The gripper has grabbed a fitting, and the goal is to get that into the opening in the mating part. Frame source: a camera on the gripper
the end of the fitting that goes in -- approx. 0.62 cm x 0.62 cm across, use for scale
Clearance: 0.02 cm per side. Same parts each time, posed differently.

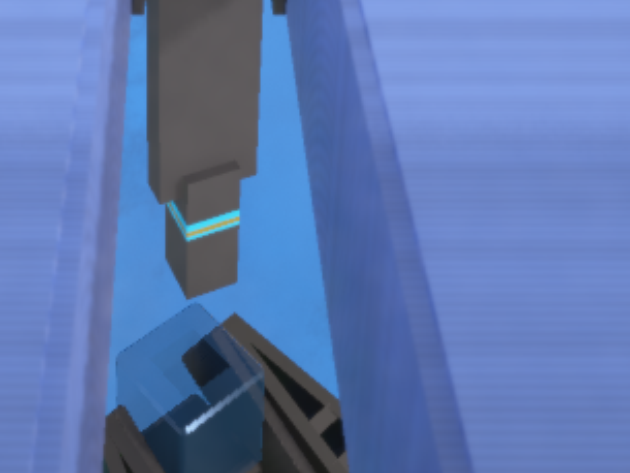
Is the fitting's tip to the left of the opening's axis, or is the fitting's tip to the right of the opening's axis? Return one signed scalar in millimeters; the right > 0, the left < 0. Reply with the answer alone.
1.2
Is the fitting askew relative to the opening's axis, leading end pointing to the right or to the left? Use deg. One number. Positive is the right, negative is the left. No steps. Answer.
0
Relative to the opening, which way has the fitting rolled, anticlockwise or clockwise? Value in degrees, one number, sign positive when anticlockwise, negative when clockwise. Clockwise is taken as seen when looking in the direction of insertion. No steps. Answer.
-16
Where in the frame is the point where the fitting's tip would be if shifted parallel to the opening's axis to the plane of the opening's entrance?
(200, 336)
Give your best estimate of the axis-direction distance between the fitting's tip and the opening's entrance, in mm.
10.2 mm

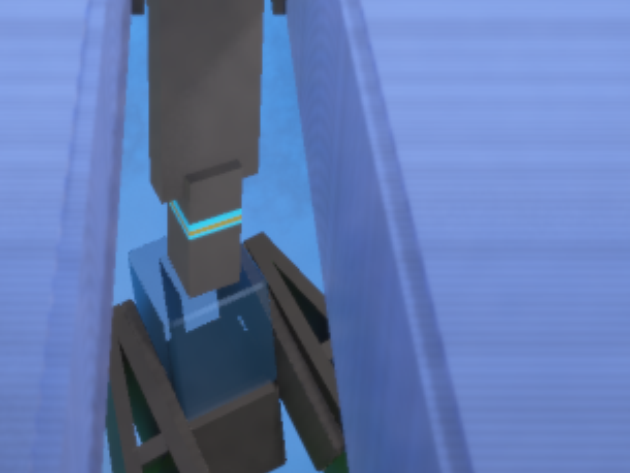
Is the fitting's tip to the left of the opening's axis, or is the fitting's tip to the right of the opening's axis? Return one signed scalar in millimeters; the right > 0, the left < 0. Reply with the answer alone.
0.8
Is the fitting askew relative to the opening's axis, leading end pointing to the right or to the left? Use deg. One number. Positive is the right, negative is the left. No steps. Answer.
-6
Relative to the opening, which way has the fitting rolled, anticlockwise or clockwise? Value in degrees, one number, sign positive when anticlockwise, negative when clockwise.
-1
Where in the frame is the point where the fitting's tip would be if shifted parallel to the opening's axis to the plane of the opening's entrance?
(203, 274)
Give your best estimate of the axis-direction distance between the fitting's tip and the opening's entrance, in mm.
0.6 mm

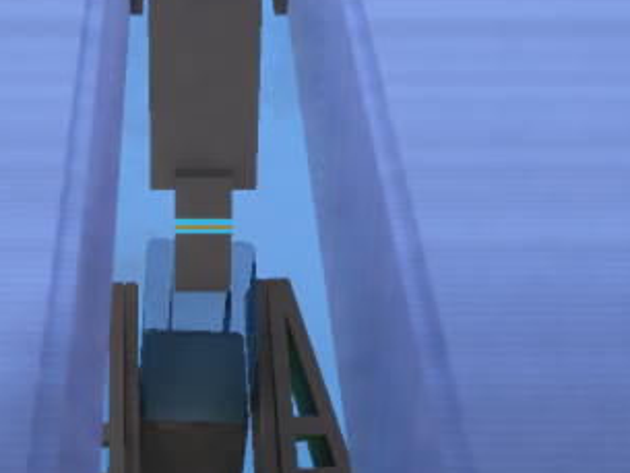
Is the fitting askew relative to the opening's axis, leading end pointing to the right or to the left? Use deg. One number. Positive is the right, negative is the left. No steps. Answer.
3
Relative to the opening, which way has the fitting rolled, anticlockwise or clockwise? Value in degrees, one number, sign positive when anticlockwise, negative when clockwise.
0
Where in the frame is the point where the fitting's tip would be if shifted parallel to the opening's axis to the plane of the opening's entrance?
(201, 273)
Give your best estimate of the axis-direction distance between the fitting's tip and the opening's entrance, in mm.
0.5 mm

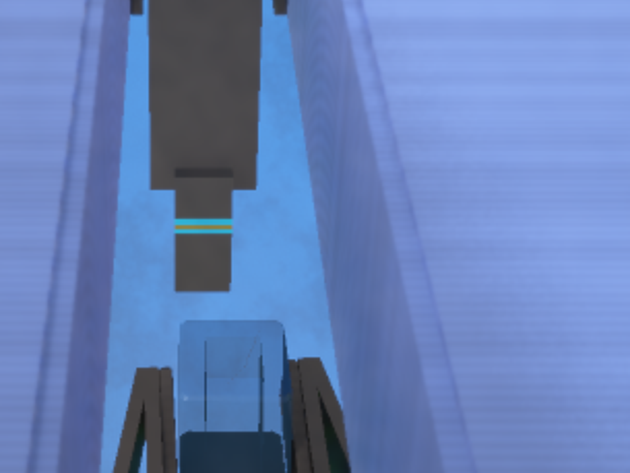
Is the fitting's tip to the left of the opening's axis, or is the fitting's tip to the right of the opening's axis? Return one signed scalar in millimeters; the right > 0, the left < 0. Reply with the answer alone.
-3.7
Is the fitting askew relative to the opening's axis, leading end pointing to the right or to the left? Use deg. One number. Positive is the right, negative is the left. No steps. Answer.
0
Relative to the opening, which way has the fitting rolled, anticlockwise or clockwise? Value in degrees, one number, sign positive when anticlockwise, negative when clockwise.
0
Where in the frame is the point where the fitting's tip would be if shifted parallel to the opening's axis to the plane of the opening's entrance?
(201, 358)
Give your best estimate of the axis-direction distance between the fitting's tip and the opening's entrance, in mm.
11.5 mm
